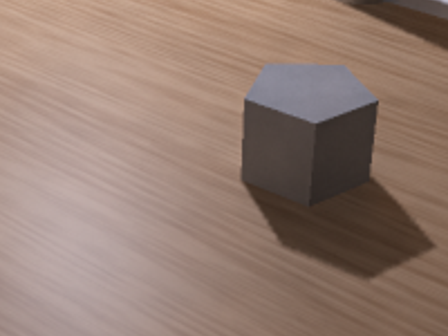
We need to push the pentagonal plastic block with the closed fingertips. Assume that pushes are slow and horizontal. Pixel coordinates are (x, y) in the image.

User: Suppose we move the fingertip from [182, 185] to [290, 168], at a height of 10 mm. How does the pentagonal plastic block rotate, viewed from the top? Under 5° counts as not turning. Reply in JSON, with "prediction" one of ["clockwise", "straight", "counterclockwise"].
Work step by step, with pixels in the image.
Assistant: In the image, it goes mostly right.
The center of mass is at [306, 130]. Projected to the push's height, it's at [304, 152].
The push's line passes below the center of mass.
Pushing right, below the center of mass, turns it counterclockwise.
Answer: {"prediction": "counterclockwise"}
